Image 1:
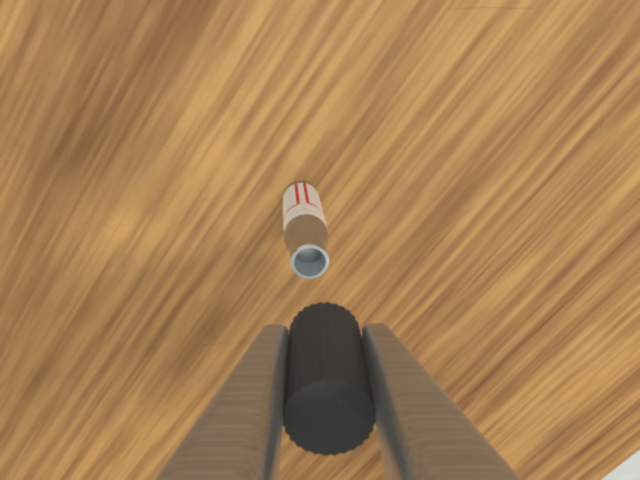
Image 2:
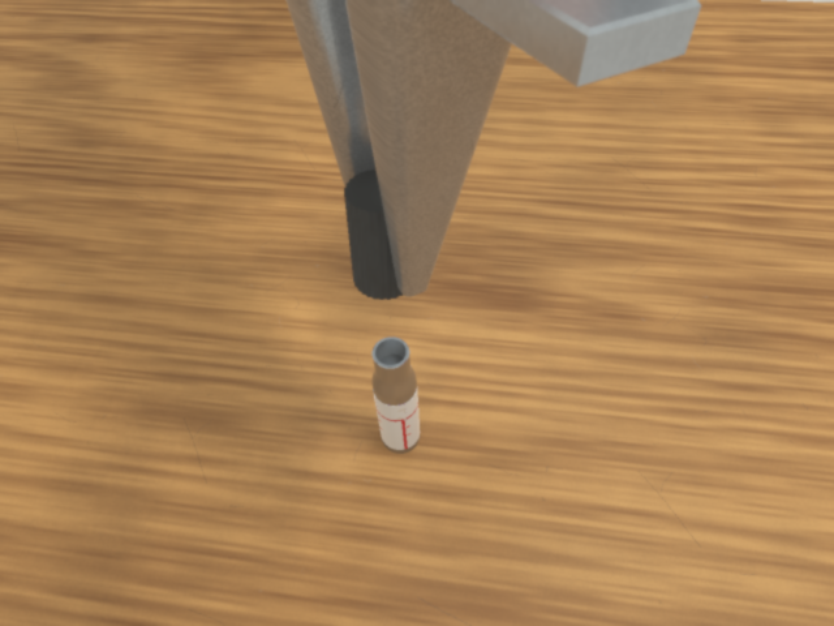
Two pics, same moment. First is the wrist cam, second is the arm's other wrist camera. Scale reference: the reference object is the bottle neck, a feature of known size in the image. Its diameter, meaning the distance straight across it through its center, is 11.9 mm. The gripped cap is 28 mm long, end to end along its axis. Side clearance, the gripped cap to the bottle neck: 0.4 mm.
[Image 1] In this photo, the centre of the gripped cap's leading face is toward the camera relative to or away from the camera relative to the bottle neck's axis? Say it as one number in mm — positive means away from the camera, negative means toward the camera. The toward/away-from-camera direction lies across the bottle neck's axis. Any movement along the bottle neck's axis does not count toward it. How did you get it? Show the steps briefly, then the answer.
Image 1: leading end at (324, 333), bottle neck at (310, 262)
Image 2: leading end at (384, 277), bottle neck at (390, 352)
Let g be the gap along the axis, d the offset away from image 1's camera, and s the offset to the right in image 1
s ≈ 1.0 mm
In image 1 it looks 16.9 mm out along the axis: 0.45 g + 0.89 d - 0.01 s = 16.9
In image 2 it looks 19.8 mm out along the axis: 0.54 g - 0.4 d - 0.74 s = 19.8
Solving: g = 37.9 mm, d = -0.2 mm
=> -0.2
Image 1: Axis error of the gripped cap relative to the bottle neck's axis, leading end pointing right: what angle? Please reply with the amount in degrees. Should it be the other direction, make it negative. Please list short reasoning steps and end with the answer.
Leading end at (324, 333)
20 mm back along its center line: (327, 388)
If it were straight, that would be at (334, 394)
The difference has a component of 5.6 px left
At about 5.2 px/mm, that's 5.6 / 5.2 = 1.1 mm
Its back end leans asin(1.1 / 20) = 3° that way, so its leading end points right
=> 3
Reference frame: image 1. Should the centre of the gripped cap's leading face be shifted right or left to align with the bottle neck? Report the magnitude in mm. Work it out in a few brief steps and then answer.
Leading end at (324, 333), bottle neck at (310, 262)
Gap along the axis ≈ 37.6 mm
Pushed straight on, it lands at (313, 261)
Its miss has a component of 3.2 px right
Scale that way ≈ 3.26 px/mm
Offset = 3.2 / 3.26 = 1.0 mm
=> left, 1.0 mm
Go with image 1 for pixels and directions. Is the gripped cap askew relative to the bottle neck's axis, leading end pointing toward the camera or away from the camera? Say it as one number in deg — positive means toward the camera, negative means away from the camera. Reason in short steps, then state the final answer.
If it were straight, the gripped cap would be seen about 36° from end-on
It's seen about 31° from end-on
Its back end leans 36 - 31 = 5° toward the camera, so its leading end points away from the camera
=> -5
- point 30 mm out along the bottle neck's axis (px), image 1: (317, 316)
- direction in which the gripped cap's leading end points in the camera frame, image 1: [0.00, -0.34, 0.94]
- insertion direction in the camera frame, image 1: [-0.07, -0.41, 0.91]
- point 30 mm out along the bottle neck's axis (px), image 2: (383, 293)
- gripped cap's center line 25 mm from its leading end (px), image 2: (380, 201)
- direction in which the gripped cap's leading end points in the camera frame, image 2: [0.01, 0.66, 0.75]
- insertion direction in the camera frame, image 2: [0.04, 0.59, 0.81]
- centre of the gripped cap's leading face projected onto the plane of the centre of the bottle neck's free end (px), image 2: (393, 353)
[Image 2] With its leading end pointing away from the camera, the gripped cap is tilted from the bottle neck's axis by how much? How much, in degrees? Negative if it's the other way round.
-5
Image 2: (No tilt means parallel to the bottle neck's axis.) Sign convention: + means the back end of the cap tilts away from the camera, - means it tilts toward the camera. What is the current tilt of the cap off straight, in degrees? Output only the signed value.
+5
